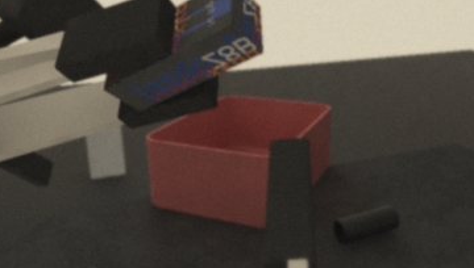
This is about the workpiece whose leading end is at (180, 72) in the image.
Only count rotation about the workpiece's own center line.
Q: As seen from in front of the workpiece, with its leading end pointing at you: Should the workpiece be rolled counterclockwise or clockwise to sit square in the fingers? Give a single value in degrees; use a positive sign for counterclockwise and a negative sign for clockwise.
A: -13
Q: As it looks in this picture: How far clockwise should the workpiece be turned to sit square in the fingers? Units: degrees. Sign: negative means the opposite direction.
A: 13
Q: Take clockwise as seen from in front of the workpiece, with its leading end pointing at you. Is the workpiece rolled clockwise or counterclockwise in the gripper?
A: Counterclockwise
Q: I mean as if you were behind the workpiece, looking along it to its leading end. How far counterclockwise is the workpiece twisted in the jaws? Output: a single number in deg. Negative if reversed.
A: -13
